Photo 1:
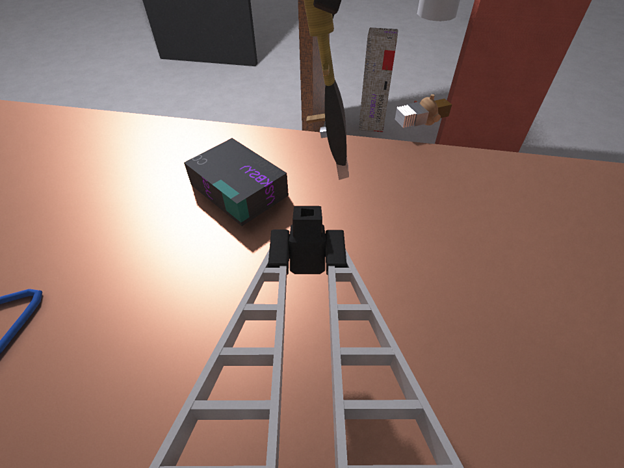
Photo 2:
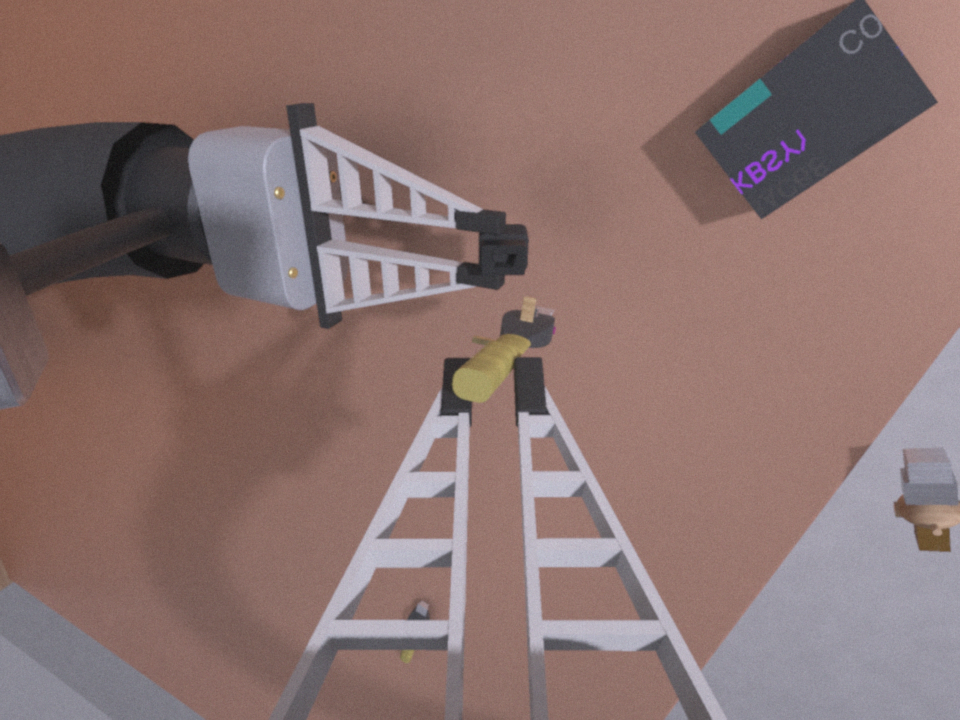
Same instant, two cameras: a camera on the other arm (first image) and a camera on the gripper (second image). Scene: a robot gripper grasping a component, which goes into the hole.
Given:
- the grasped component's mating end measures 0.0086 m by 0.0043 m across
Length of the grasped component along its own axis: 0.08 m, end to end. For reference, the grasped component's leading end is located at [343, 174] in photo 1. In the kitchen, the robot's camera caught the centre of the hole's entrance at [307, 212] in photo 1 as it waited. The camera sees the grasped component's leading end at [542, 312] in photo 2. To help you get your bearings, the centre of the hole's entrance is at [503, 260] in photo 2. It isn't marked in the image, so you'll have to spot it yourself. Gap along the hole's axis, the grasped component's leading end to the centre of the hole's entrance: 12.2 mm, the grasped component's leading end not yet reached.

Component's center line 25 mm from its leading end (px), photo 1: [335, 118]
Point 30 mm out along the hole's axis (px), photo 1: [307, 136]
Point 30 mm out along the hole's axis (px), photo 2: [505, 292]
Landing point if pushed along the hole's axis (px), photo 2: [539, 299]
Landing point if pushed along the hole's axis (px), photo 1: [342, 201]
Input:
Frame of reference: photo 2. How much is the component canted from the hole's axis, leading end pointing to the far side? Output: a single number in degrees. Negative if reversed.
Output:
+14
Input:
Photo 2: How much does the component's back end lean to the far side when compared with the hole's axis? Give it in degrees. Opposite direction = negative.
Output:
-14
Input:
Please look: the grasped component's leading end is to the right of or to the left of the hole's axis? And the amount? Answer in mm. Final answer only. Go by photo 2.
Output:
Right, 11.3 mm
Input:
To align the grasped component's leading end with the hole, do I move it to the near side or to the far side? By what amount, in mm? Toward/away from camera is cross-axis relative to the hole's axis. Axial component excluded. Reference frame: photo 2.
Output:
Near side, 17.4 mm
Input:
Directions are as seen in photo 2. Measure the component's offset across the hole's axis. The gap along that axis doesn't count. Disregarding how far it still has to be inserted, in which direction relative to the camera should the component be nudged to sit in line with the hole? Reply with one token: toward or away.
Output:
toward
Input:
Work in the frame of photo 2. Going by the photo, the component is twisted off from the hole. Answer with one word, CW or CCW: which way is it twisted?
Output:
CW
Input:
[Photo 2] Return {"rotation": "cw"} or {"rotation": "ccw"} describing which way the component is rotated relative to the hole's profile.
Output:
{"rotation": "cw"}
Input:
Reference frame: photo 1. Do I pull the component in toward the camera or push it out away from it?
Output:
Pull it in toward the camera, 14.7 mm.
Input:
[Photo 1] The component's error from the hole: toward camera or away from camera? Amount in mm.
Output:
Away from camera, 14.7 mm.
